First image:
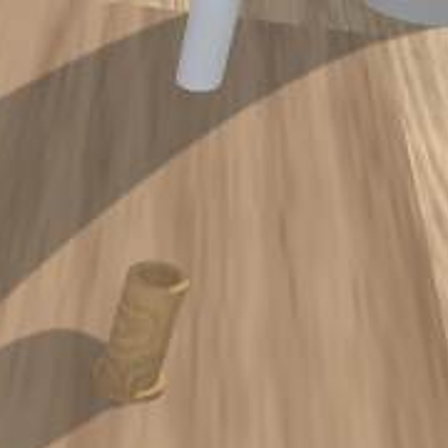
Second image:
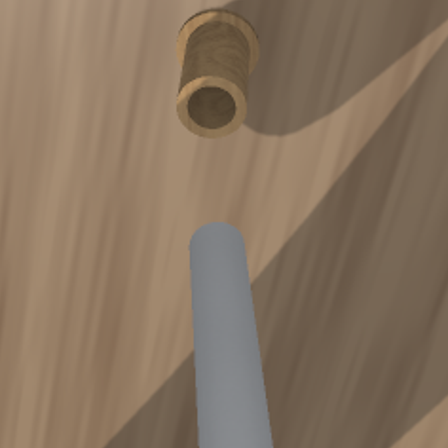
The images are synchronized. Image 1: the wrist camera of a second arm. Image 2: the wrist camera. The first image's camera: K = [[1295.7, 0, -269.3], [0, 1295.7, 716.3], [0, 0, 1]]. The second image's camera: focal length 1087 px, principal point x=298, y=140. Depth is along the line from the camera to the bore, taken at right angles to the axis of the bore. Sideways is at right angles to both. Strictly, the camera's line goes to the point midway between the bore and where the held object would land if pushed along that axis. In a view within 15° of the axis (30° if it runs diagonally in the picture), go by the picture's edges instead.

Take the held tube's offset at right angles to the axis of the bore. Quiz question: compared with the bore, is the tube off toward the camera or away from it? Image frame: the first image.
Away from it
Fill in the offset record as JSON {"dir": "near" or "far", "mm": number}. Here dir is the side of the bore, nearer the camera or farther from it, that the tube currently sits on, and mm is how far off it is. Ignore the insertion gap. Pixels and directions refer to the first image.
{"dir": "far", "mm": 1.7}
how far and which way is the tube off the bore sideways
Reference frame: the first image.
3.5 mm left
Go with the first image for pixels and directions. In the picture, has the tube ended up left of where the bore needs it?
Yes
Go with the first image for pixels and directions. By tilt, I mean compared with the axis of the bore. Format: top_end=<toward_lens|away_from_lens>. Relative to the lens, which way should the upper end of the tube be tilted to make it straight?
top_end=away_from_lens
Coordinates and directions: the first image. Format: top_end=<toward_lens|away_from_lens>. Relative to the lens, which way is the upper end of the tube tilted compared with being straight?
top_end=toward_lens
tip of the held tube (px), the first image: x=198, y=79
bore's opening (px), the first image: x=158, y=276
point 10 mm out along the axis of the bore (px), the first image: x=171, y=233
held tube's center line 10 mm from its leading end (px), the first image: x=210, y=27
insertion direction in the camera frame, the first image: [-0.03, 0.66, 0.75]
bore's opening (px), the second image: x=211, y=107
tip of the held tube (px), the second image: x=216, y=246
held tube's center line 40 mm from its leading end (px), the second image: x=232, y=411
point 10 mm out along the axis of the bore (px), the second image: x=208, y=134
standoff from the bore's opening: 40.2 mm
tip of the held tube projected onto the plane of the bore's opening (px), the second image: x=226, y=120
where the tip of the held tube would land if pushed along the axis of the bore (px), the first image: x=143, y=269
